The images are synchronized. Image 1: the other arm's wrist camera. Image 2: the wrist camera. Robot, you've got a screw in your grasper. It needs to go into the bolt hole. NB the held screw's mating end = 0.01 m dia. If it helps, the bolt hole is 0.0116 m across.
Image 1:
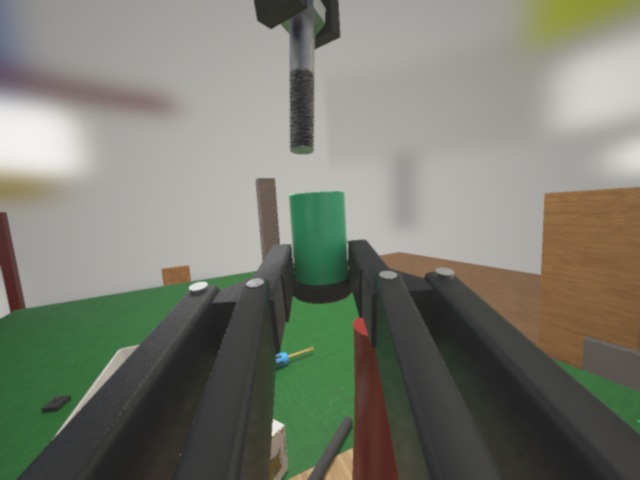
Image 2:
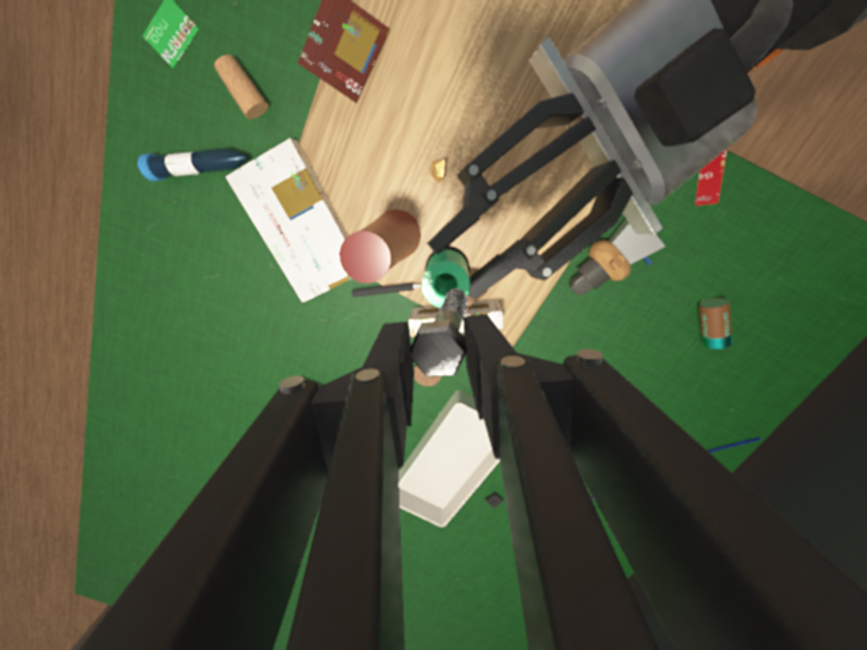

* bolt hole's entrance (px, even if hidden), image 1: [316, 193]
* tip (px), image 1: [301, 151]
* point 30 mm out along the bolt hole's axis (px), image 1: [312, 117]
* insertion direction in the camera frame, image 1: [0.06, 0.99, 0.12]
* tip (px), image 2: [456, 299]
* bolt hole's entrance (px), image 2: [445, 285]
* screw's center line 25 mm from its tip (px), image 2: [449, 318]
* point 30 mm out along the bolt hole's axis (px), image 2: [443, 303]
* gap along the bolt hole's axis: 17 mm
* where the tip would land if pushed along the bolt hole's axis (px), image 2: [456, 289]
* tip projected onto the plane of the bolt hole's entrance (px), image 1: [304, 193]

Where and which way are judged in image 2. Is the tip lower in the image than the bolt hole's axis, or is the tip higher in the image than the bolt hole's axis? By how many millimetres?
2 mm lower

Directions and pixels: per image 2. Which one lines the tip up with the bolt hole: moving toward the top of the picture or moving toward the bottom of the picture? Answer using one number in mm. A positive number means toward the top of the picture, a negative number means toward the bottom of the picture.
2

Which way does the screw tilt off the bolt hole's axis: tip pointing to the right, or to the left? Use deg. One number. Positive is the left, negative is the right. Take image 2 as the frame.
-6.2

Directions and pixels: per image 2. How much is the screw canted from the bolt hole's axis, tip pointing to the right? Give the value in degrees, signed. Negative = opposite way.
6.2

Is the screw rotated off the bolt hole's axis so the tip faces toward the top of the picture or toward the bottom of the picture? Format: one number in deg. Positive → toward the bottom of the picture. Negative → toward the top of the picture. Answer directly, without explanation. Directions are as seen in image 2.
-0.3

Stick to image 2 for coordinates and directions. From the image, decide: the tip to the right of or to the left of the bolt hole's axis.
right

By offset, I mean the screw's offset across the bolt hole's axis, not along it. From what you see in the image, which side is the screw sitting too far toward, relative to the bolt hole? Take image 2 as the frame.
The right
